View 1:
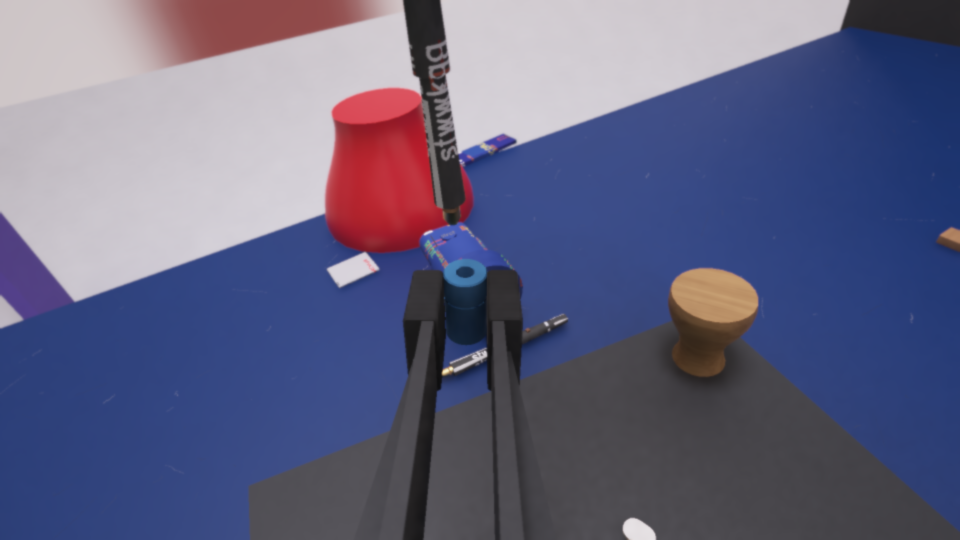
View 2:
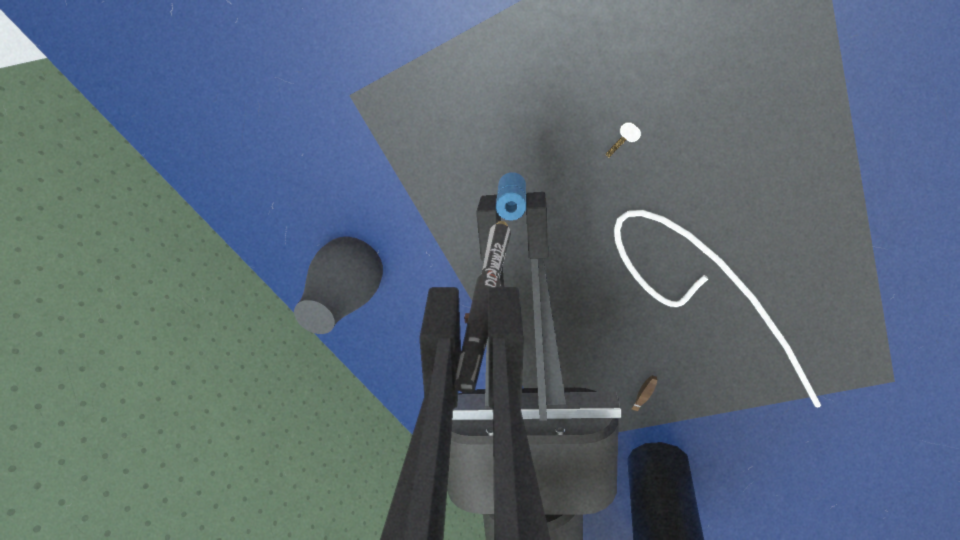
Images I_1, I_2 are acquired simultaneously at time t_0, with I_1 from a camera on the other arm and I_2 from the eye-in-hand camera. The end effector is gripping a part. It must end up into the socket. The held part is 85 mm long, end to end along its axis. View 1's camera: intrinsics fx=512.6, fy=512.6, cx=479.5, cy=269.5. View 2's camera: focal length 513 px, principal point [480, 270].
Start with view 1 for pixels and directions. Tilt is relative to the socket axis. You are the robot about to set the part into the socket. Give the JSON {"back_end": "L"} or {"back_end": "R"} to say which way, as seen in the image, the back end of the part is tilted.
{"back_end": "L"}
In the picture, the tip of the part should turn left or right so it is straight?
left
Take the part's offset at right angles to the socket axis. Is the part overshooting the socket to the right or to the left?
left
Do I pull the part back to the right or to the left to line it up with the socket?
right
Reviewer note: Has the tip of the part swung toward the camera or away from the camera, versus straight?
The tip has swung 2° away from the camera.
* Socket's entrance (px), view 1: [465, 271]
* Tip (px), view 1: [453, 222]
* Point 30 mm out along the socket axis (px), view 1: [463, 176]
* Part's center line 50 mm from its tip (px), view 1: [424, 20]
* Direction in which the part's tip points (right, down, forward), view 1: [0.08, 0.75, 0.66]
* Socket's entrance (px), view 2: [511, 207]
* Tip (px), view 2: [502, 223]
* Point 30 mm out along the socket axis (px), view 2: [509, 241]
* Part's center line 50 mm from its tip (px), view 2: [484, 302]
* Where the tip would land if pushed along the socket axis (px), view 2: [503, 206]
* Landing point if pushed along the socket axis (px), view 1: [454, 270]
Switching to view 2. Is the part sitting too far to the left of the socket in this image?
Yes
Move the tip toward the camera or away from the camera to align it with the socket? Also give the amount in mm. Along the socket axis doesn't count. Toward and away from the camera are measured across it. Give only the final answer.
Away, 0.1 mm
